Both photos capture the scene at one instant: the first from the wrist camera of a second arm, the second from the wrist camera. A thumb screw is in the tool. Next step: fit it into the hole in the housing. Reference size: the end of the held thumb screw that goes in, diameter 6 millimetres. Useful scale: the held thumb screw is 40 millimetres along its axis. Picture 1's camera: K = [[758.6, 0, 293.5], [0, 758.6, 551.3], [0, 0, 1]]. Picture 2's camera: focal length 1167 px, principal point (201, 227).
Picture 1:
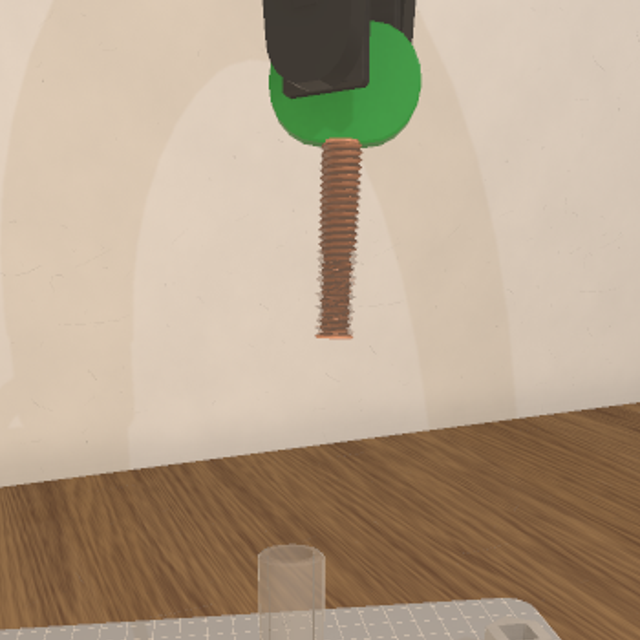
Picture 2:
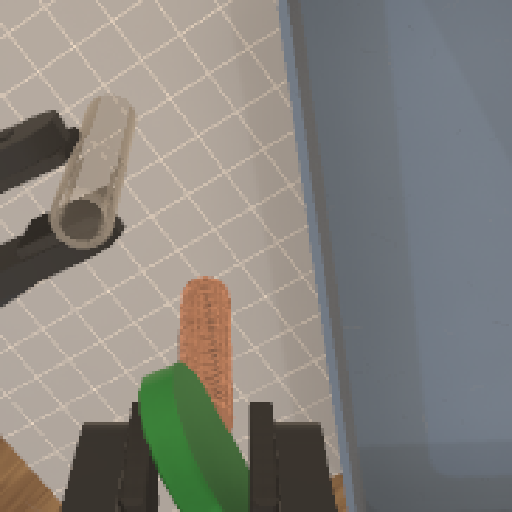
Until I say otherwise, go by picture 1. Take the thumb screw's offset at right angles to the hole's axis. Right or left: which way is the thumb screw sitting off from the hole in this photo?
right

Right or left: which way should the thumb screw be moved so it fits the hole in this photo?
left

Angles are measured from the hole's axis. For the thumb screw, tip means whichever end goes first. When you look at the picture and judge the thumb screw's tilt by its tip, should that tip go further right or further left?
The tip should go further right.

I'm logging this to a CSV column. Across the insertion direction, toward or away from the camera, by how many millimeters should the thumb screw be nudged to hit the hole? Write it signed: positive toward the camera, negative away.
17

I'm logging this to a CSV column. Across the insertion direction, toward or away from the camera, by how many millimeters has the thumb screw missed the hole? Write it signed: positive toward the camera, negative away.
-17
